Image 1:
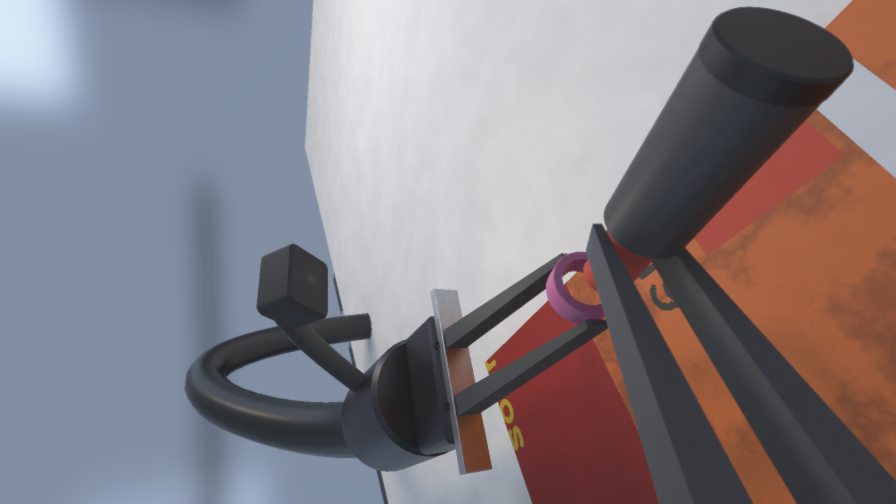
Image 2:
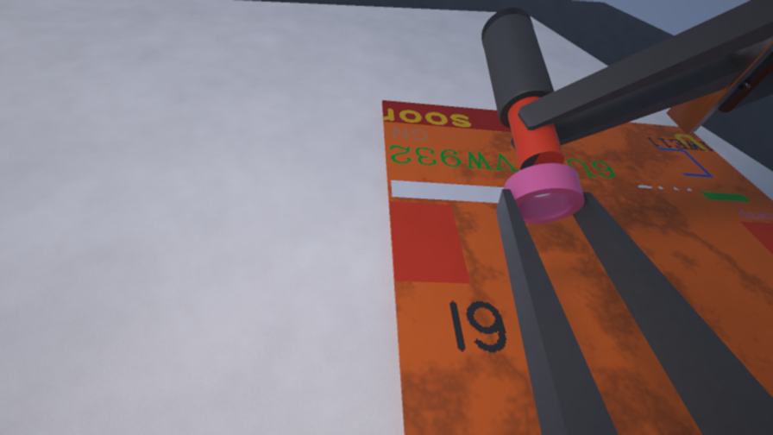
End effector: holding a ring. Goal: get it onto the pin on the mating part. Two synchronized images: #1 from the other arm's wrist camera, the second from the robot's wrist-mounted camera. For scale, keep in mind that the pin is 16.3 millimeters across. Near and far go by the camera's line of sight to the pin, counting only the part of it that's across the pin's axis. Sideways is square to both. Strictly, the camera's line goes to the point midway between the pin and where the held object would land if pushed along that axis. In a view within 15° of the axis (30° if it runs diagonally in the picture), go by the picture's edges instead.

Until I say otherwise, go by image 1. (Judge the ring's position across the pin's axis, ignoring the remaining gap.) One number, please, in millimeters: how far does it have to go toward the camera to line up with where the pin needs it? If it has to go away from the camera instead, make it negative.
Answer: +1 mm
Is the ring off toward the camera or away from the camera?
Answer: away from the camera
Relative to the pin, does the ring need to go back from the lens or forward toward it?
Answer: Forward toward the lens, 1 mm.
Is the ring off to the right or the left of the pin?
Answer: It's off to the left.
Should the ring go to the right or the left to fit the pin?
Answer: It should go to the right.
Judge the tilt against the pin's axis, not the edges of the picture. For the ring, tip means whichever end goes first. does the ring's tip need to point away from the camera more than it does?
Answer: yes
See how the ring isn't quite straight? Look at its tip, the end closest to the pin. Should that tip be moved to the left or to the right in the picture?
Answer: Left
